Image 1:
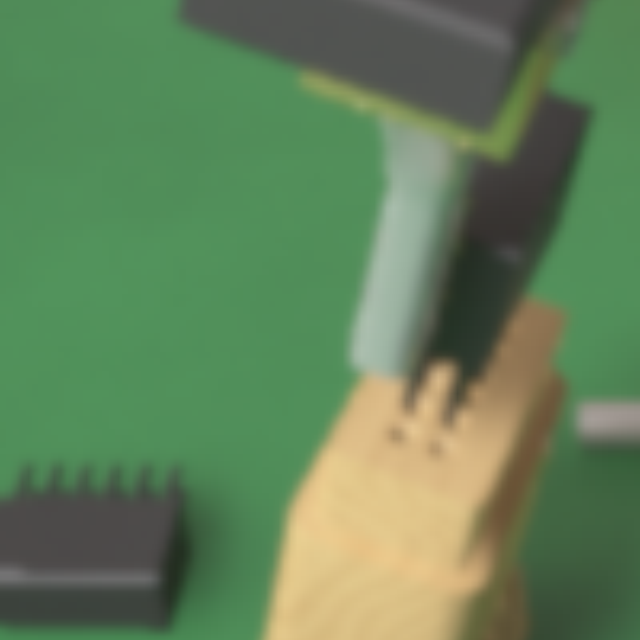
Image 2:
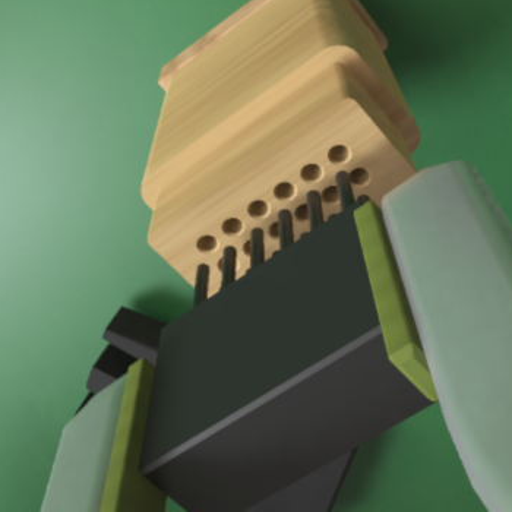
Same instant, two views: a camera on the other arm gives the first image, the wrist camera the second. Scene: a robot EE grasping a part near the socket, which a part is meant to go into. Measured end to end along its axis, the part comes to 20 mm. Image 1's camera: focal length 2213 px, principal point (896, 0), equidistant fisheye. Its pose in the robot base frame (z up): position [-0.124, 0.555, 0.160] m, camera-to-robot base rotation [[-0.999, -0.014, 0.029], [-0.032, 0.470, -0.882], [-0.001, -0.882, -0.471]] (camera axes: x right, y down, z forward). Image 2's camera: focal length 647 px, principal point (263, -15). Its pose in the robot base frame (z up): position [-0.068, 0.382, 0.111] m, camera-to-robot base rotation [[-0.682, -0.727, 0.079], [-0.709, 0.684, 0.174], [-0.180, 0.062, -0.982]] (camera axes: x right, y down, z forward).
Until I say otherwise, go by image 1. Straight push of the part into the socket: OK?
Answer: Yes. It's lined up and straight, so slide it straight in.
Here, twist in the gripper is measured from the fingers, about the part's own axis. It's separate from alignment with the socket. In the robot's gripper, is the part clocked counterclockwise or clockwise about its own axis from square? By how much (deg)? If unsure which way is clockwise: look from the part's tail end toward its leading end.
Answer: Clockwise, 1 degree
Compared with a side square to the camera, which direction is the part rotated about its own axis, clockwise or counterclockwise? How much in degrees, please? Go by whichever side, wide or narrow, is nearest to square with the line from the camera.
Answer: Clockwise, 8 degrees
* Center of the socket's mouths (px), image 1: (455, 378)
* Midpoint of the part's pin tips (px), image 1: (461, 347)
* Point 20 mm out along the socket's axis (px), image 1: (504, 198)
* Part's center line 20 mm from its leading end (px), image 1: (511, 164)
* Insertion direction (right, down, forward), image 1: [-0.31, 0.82, 0.49]
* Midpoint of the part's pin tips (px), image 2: (281, 235)
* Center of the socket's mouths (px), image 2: (282, 211)
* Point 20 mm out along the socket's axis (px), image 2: (294, 381)
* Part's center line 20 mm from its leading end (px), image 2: (292, 429)
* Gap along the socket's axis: 3.7 mm
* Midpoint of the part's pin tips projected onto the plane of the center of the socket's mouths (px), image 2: (280, 211)
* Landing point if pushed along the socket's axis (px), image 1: (453, 378)
